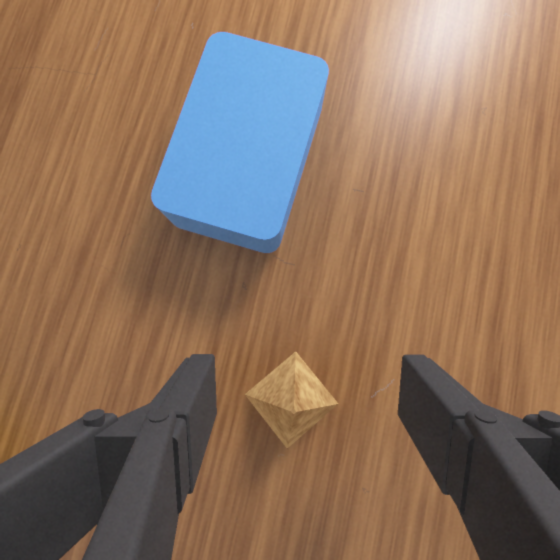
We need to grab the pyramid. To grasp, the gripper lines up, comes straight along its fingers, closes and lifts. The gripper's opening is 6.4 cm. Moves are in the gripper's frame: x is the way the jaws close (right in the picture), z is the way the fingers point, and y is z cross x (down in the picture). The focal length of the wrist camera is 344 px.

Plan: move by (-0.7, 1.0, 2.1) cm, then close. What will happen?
It slips out of the fingers as they lift.

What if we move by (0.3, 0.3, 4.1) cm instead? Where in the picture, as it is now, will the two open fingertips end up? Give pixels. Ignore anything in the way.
(237, 346) and (374, 347)

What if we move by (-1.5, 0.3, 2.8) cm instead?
(194, 357) and (342, 358)
